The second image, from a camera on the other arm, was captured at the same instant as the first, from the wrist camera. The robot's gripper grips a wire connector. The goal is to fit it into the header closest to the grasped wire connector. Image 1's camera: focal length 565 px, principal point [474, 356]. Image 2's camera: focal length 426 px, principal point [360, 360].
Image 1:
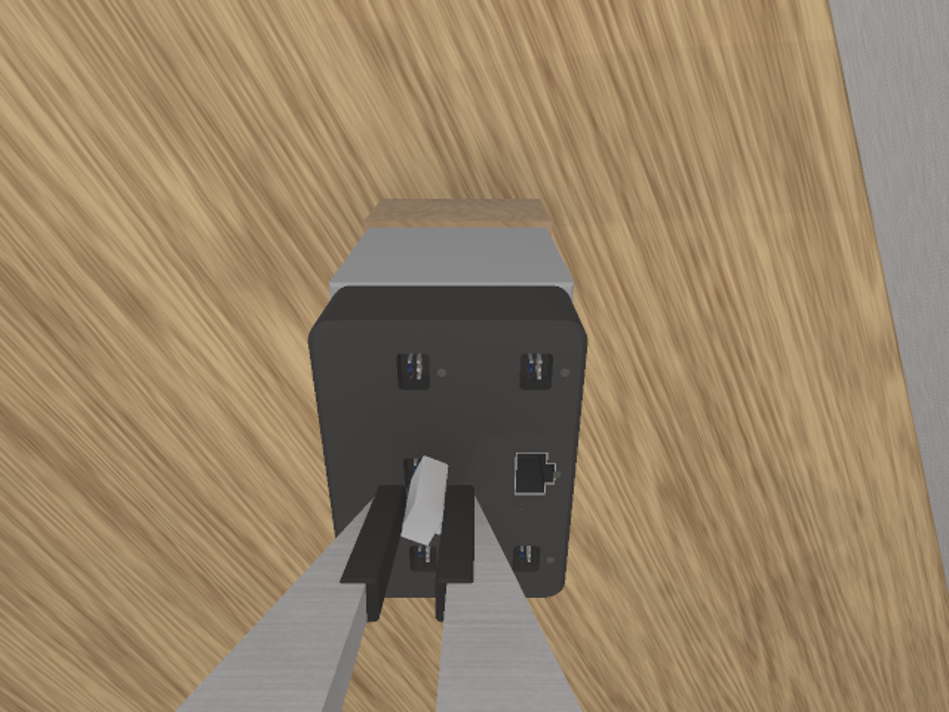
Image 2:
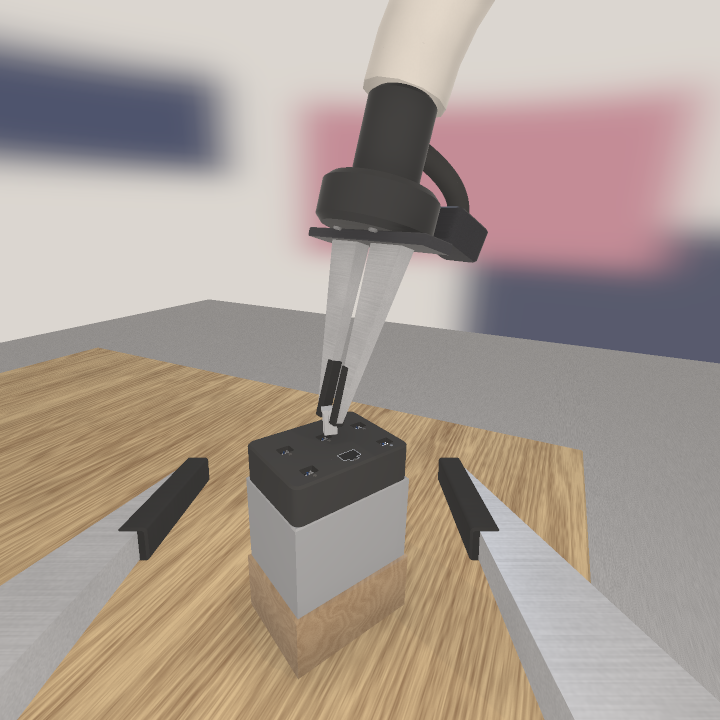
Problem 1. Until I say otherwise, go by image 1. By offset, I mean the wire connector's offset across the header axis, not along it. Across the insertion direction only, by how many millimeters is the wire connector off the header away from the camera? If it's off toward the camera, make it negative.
-3.5 mm
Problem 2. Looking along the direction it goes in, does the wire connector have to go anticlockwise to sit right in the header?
Yes
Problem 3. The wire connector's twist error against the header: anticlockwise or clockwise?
The twist error is clockwise.
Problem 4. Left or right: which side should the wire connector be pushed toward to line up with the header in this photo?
left
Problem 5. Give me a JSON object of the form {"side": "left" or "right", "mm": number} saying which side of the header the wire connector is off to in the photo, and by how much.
{"side": "right", "mm": 2.6}
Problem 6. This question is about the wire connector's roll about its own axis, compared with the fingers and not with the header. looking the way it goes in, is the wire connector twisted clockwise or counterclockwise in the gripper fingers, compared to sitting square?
clockwise
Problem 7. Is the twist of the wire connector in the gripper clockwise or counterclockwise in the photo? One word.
clockwise
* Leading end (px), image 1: [429, 472]
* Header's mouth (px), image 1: [418, 473]
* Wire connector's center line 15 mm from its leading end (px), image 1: [422, 516]
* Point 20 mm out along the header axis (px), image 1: [410, 531]
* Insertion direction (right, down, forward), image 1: [0.00, -0.43, 0.90]
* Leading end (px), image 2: [330, 432]
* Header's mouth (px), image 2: [323, 436]
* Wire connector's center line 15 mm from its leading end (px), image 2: [329, 411]
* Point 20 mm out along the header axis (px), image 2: [323, 408]
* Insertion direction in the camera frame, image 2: [-0.02, 0.95, 0.31]
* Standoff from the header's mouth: 3.4 mm
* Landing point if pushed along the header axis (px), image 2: [330, 437]
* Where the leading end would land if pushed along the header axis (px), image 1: [430, 463]
